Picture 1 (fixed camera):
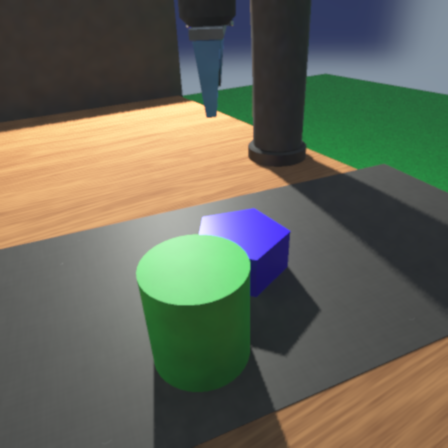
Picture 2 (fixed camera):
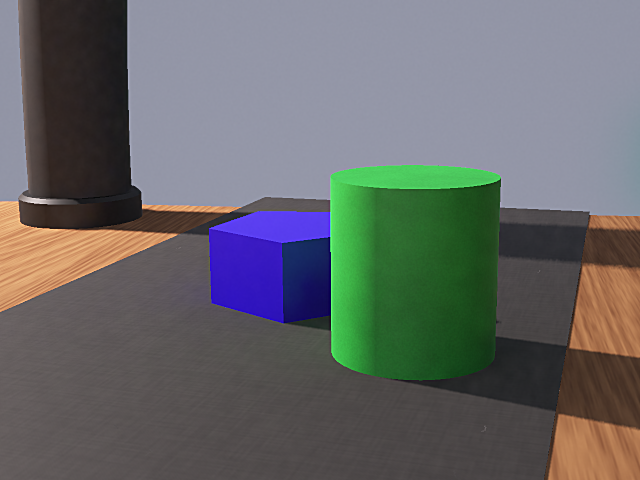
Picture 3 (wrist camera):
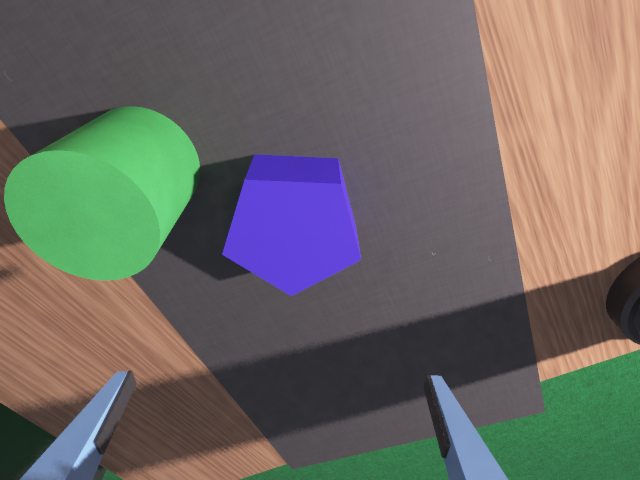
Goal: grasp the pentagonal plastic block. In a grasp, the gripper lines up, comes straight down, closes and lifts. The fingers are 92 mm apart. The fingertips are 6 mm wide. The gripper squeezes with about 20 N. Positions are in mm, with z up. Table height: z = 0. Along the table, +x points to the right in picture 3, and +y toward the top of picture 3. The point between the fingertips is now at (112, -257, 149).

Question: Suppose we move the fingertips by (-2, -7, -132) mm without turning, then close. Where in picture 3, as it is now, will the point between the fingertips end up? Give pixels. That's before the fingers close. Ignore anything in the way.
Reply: (295, 206)

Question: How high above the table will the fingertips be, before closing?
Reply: 17 mm

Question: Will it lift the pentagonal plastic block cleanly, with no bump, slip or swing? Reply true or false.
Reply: true

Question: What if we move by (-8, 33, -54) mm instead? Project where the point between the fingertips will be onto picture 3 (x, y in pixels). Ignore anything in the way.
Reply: (265, 206)

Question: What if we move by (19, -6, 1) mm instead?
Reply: (340, 393)

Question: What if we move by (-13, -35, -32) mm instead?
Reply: (261, 370)

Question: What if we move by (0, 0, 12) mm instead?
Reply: (277, 412)
